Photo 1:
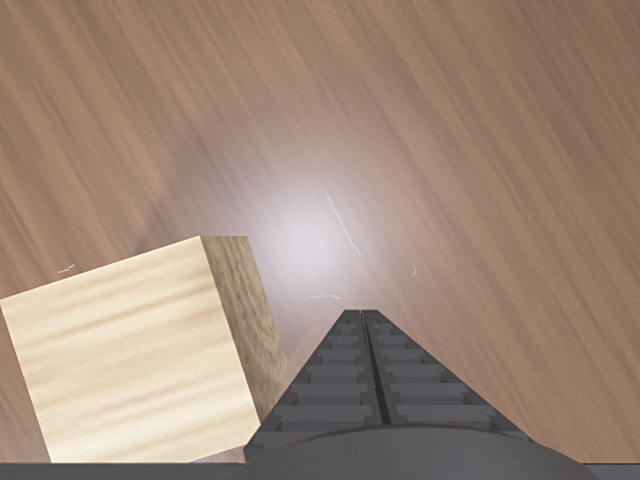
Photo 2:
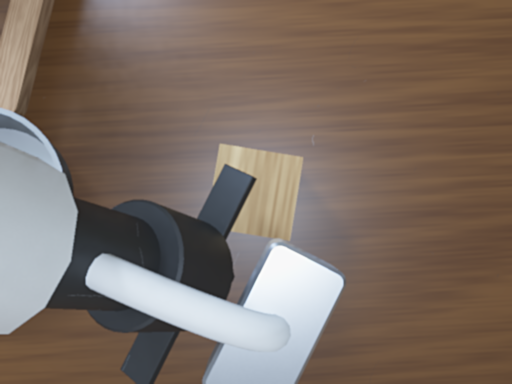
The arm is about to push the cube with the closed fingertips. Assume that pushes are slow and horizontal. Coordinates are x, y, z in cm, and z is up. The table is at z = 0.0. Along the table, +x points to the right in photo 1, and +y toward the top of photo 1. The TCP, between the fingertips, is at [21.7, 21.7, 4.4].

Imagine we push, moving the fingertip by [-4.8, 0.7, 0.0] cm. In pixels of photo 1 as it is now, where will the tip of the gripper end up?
[187, 293]

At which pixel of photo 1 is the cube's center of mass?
[176, 337]

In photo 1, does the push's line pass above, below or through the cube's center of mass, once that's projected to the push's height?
Above it

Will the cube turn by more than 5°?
Yes

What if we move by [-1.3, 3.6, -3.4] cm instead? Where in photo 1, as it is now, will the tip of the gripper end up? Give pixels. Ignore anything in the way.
[315, 200]

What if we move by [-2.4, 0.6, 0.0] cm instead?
[272, 296]
